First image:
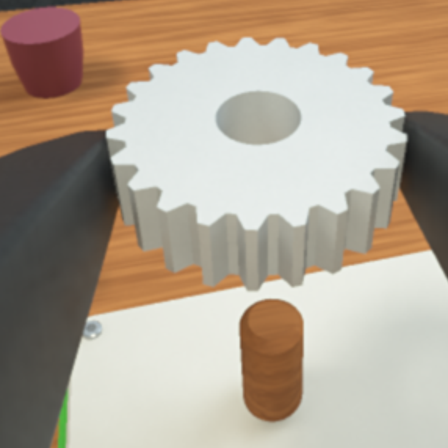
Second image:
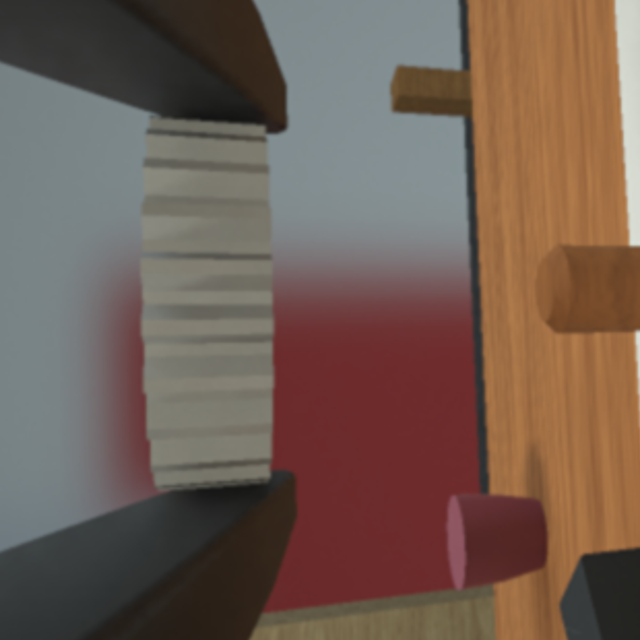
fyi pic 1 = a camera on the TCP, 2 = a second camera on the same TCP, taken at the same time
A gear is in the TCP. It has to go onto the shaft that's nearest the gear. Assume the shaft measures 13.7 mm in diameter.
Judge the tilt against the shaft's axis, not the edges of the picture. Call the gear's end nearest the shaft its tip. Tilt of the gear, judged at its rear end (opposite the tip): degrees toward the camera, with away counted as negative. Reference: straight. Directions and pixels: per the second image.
3°
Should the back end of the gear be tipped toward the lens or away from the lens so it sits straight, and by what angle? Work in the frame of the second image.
Away from the lens, 3°
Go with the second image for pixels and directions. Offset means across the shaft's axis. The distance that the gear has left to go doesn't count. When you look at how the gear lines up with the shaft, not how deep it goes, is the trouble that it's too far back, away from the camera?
No
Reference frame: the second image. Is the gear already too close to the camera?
Yes
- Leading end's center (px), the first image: [259, 175]
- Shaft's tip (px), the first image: [271, 318]
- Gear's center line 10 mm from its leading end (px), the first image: [258, 131]
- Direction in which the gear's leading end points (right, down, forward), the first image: [-0.02, 0.81, 0.58]
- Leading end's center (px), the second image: [264, 304]
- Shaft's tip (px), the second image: [544, 289]
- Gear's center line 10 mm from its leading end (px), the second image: [183, 304]
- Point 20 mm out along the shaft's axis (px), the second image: [411, 290]
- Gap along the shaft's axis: 40 mm
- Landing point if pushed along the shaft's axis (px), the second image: [545, 300]
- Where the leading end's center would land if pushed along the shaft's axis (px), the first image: [263, 322]
